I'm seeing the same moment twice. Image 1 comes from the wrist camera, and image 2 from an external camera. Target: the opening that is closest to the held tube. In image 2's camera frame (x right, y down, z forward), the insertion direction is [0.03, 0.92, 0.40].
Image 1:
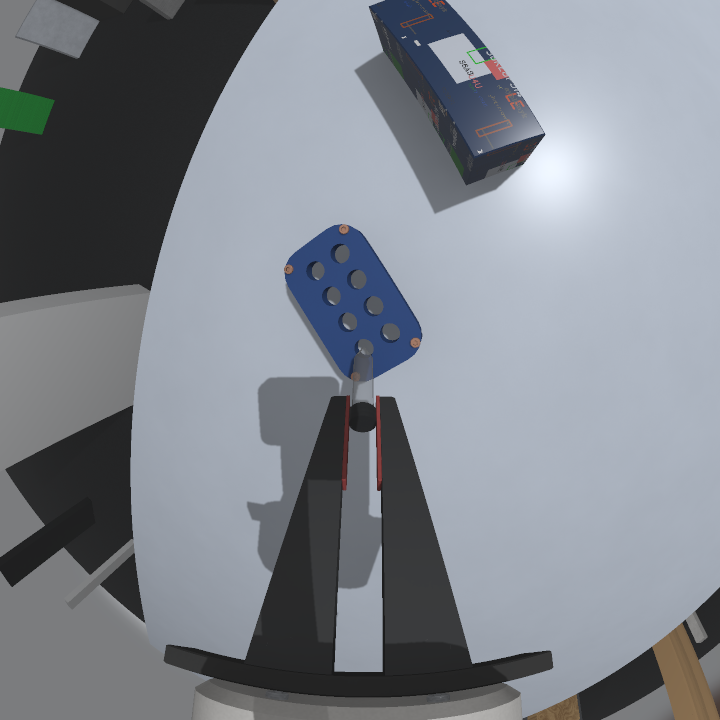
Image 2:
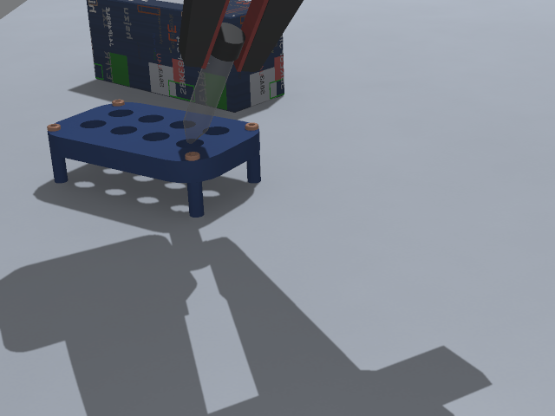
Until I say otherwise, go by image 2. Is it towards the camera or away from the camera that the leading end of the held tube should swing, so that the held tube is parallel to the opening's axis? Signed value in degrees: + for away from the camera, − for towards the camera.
-23
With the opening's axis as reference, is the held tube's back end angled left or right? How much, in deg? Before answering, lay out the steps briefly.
Leading end at (189, 141)
30 mm back along its center line: (214, 74)
If it were straight, that would be at (183, 56)
The difference has a component of 29.0 px right
At about 3.06 px/mm, that's 29.0 / 3.06 = 9.5 mm
Its back end leans asin(9.5 / 30) = 18° that way, so its leading end points left
=> 18° right
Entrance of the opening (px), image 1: (363, 348)
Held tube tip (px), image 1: (363, 349)
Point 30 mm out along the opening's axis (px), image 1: (348, 363)
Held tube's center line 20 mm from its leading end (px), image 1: (363, 377)
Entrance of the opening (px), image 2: (189, 143)
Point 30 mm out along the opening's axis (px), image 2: (183, 58)
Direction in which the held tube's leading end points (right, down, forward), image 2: [-0.33, 0.68, 0.66]
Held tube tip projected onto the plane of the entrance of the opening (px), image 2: (189, 143)
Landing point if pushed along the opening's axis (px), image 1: (363, 348)
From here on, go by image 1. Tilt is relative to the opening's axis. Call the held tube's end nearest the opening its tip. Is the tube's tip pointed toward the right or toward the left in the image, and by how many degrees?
Toward the left, 11°
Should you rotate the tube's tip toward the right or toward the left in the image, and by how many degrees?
Toward the right, 11°
